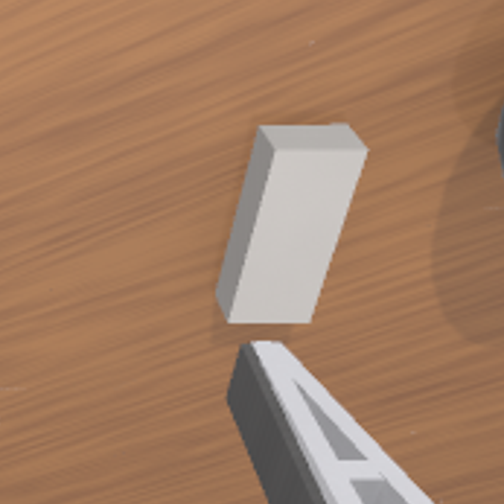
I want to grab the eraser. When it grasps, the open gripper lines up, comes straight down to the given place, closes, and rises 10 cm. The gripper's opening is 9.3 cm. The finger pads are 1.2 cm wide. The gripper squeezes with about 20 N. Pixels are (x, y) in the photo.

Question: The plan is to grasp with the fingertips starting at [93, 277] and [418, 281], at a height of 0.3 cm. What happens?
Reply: It's held firmly, and lifts cleanly.
